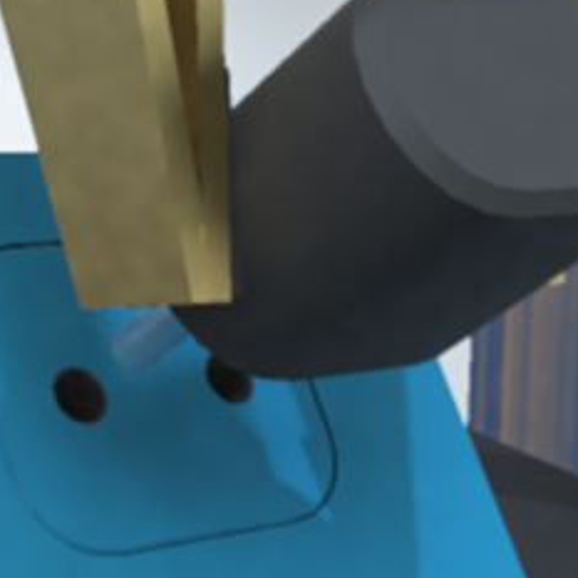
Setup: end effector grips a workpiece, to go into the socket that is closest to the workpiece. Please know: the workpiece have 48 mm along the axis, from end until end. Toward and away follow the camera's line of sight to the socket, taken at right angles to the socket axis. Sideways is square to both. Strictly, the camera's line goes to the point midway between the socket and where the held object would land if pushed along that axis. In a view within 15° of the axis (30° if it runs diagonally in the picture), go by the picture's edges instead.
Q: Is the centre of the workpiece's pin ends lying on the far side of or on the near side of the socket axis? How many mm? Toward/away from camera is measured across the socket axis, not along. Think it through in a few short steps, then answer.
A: Tip at [207, 345], socket at [157, 386]
Gap along the axis ≈ 9.4 mm
Pushed straight in, it lands at [155, 386]
Its miss has a component of 1.6 px to the near side
Scale that way ≈ 7.41 px/mm
Offset = 1.6 / 7.41 = 0.2 mm
Answer: near side, 0.2 mm
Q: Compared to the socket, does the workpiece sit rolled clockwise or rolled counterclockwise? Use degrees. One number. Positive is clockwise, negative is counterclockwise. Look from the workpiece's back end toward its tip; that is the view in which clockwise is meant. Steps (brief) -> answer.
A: Across its tip, its midline runs from [200, 325] to [215, 365]
Matched to the socket, that would run from [200, 325] to [215, 365]
So it's rolled about 0°
Answer: 0
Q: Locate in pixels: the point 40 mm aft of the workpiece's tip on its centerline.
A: [477, 131]
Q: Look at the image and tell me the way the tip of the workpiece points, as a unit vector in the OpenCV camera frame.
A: [-0.58, 0.35, 0.73]
